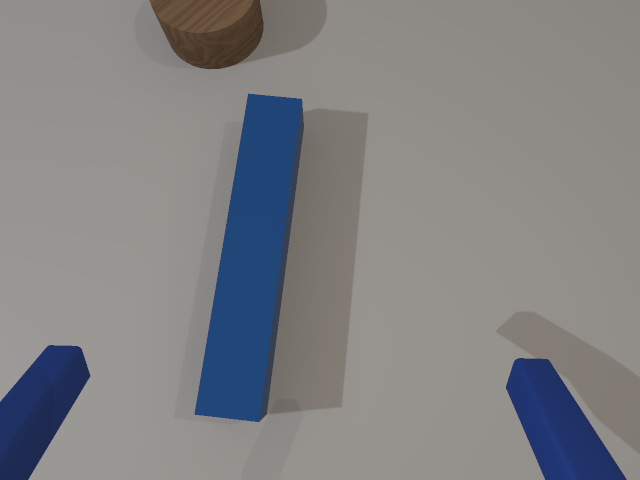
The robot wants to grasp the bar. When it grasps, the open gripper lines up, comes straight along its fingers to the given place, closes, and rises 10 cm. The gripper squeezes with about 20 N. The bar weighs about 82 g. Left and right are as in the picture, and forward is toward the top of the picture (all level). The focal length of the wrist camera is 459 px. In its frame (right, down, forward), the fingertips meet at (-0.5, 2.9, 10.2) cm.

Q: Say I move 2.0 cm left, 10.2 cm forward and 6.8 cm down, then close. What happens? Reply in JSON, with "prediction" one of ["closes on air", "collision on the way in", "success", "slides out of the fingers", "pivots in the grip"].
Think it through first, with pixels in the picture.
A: Open fingertips: (149, 113) and (372, 118)
Their height above the table: 3.9 cm
Way in: clear.
Between the pads: nothing. They close 1.3 cm short of it.
Answer: {"prediction": "closes on air"}
